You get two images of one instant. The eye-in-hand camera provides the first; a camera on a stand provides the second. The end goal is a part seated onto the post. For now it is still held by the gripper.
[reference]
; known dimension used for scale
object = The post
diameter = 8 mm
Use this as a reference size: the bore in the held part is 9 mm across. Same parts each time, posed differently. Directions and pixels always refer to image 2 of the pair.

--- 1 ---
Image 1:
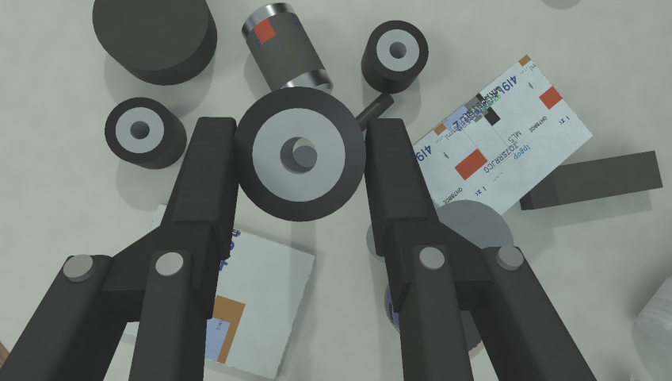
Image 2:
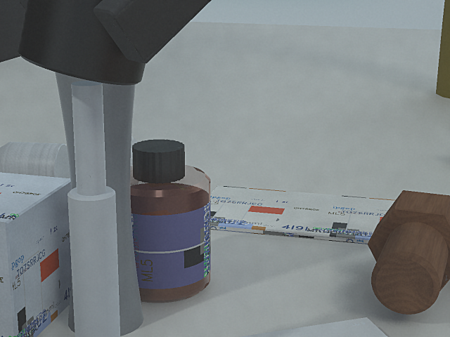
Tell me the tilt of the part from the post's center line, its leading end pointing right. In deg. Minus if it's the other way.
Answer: -15

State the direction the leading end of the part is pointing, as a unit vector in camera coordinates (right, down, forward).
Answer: [-0.26, 0.94, 0.24]

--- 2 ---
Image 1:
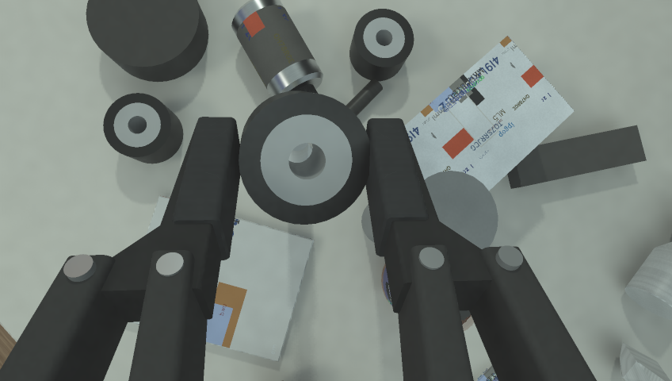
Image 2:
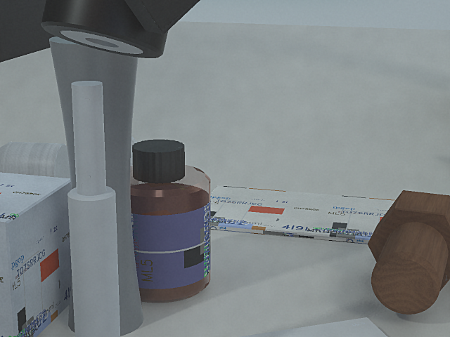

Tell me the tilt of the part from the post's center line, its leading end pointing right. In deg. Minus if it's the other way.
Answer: -15

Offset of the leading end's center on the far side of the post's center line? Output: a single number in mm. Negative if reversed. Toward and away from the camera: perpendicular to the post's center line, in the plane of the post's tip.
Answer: 2.4

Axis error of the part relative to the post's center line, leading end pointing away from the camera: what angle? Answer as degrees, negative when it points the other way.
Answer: -15

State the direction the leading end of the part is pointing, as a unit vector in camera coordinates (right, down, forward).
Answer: [-0.22, 0.98, -0.02]
